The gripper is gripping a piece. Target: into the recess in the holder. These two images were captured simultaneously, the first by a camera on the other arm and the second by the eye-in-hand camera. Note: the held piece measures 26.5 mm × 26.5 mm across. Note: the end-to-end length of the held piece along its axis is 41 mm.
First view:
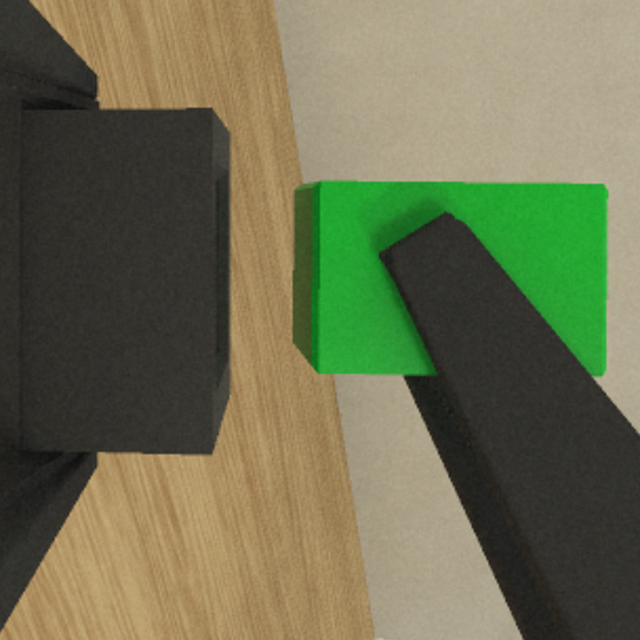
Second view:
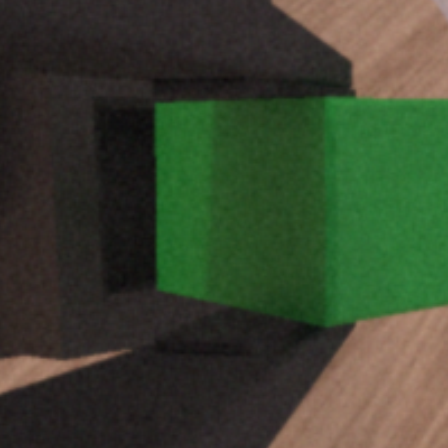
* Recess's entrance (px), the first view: (222, 270)
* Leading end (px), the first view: (301, 271)
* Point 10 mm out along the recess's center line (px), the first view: (288, 271)
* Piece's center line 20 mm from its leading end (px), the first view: (434, 272)
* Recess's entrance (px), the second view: (190, 195)
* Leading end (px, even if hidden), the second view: (232, 191)
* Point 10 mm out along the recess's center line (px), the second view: (225, 192)
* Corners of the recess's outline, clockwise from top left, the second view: (102, 107), (258, 108), (269, 275), (113, 295)
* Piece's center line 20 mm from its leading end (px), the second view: (313, 197)
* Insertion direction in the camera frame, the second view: [-0.69, 0.09, 0.72]
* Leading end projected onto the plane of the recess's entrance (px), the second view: (190, 195)
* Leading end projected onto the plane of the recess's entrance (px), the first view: (222, 270)
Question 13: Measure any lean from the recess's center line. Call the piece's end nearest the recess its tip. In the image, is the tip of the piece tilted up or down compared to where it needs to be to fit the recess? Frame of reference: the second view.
up
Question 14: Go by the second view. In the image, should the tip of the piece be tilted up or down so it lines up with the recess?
down
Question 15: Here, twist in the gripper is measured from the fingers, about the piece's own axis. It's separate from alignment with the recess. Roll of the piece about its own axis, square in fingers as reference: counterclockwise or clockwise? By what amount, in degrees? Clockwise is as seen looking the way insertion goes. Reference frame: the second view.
0 degrees
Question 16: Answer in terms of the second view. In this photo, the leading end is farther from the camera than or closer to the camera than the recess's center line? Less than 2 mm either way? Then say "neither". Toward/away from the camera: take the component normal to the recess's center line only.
neither
